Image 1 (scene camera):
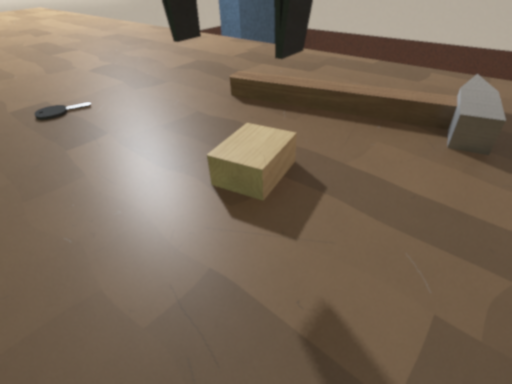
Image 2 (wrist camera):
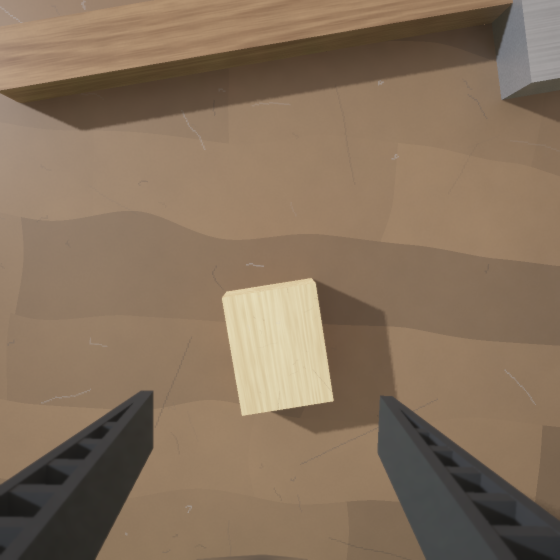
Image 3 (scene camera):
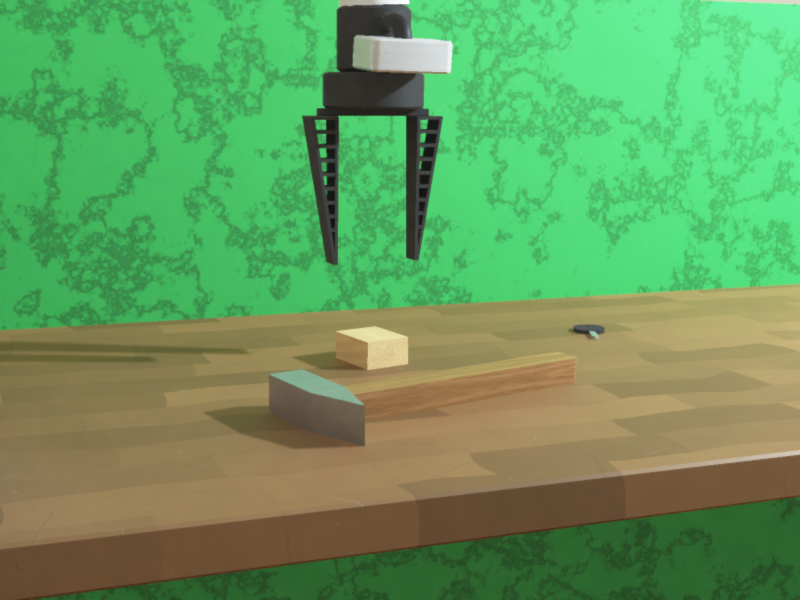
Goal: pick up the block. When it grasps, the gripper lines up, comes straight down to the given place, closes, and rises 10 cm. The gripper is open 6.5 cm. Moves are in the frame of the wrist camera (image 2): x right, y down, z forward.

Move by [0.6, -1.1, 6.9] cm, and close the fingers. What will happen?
It's held firmly, and lifts cleanly.
